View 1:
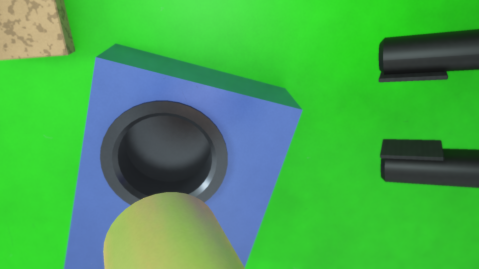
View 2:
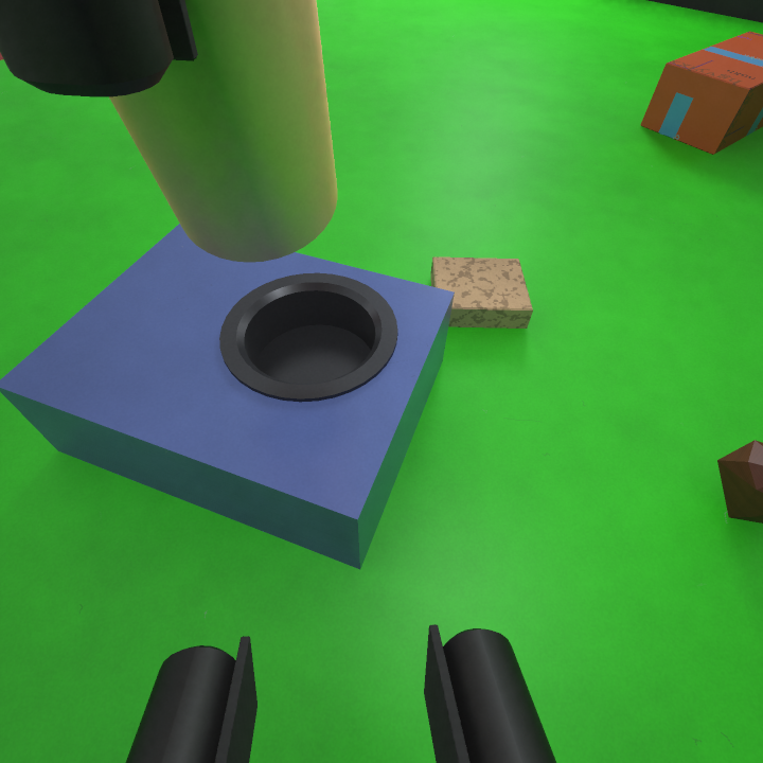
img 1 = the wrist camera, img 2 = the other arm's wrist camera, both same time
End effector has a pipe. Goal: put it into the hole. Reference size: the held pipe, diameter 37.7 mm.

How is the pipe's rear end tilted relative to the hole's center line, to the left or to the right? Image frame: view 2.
Left

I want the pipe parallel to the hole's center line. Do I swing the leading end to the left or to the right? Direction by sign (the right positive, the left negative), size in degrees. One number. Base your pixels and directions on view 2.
-4

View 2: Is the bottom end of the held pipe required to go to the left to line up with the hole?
No

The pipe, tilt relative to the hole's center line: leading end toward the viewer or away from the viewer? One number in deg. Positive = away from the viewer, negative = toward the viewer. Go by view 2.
16

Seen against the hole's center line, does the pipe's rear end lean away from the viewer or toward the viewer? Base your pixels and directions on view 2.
Toward

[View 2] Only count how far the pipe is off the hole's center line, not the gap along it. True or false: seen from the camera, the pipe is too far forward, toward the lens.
True

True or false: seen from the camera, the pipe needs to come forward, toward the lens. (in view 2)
False
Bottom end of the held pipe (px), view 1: (163, 242)
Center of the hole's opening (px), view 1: (165, 161)
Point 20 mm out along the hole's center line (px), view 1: (160, 184)
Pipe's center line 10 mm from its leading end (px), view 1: (169, 262)
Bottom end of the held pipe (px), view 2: (258, 196)
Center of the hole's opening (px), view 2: (309, 328)
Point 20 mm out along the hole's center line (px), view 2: (302, 277)
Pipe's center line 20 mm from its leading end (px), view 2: (234, 121)
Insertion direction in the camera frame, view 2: [-0.02, 0.63, 0.77]
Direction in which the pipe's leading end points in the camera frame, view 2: [0.00, 0.39, 0.92]
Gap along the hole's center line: 46 mm
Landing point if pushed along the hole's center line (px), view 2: (285, 334)
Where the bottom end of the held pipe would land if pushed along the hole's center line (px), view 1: (173, 175)

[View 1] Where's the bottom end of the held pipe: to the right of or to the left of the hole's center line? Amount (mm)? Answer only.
5 mm right

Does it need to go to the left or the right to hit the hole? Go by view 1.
left
